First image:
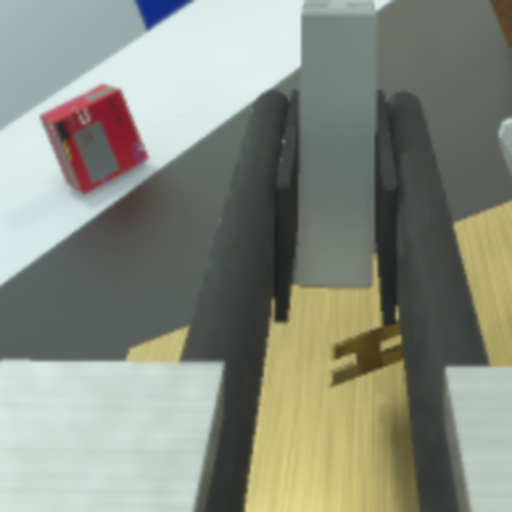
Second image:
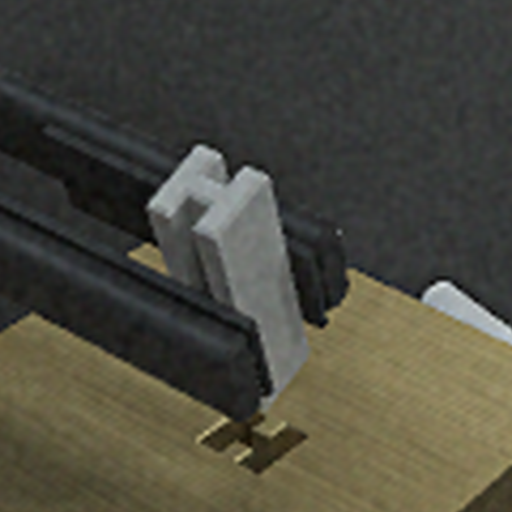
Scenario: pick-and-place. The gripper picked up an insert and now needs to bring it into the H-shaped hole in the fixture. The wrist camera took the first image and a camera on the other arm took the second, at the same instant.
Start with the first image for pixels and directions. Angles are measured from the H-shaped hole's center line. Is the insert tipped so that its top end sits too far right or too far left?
right
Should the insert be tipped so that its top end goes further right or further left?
left
